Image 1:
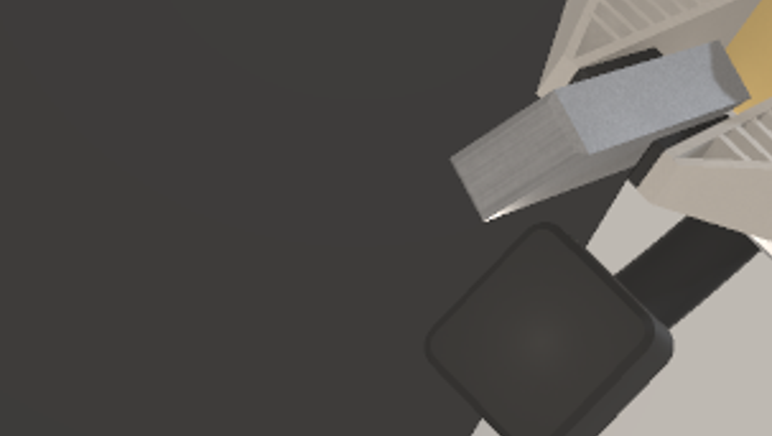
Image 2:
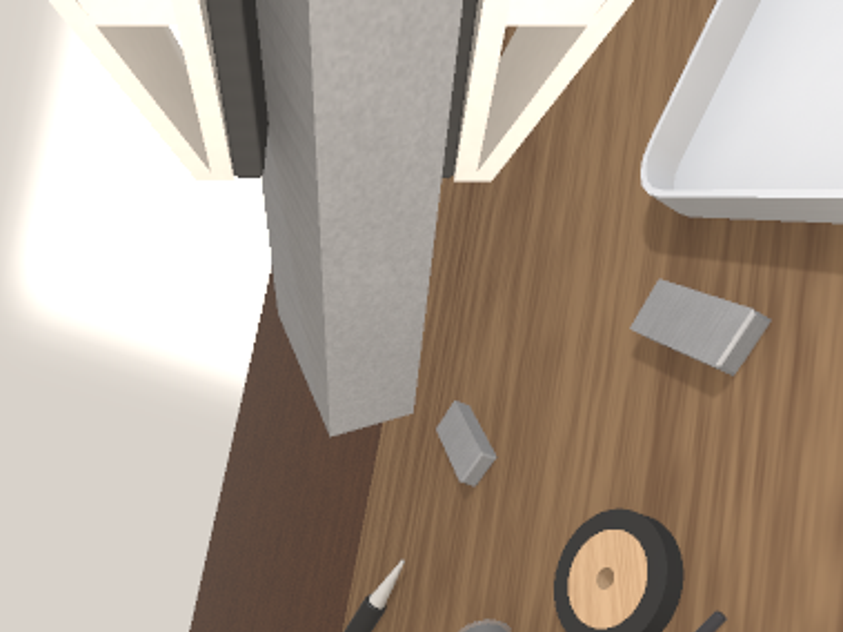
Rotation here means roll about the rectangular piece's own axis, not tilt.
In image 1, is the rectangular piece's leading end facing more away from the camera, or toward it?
Toward
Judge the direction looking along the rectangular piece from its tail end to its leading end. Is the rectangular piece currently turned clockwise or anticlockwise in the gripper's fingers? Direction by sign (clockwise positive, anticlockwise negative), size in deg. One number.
-20
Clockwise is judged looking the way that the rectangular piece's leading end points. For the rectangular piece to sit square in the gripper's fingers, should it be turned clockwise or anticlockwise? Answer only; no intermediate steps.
Clockwise
